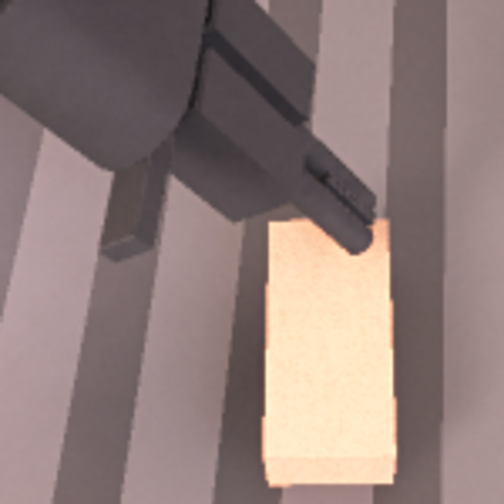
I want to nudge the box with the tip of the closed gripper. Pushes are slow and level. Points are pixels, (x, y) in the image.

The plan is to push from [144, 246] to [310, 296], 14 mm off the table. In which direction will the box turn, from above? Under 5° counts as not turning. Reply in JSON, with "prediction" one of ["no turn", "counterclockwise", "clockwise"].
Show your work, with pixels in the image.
In the image, it goes mostly right.
The center of mass is at [329, 349]. Projected to the push's height, it's at [329, 342].
The push's line passes above the center of mass.
Pushing right, above the center of mass, turns it clockwise.
Answer: {"prediction": "clockwise"}
